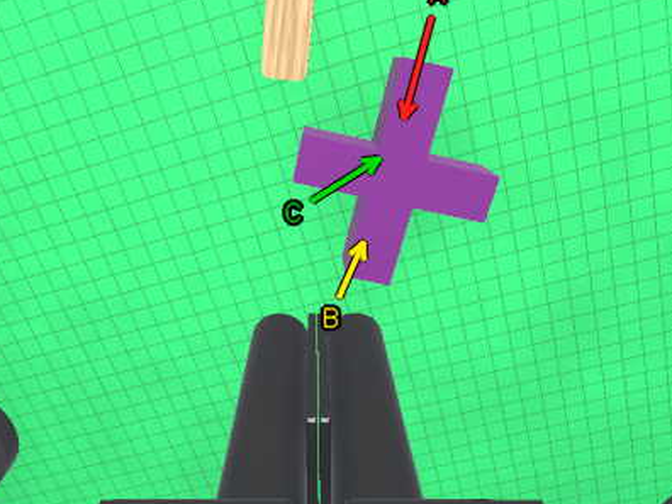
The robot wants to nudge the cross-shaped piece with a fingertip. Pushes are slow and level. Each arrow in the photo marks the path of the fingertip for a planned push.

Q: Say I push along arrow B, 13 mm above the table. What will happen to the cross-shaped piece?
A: It slides along with almost no turn.
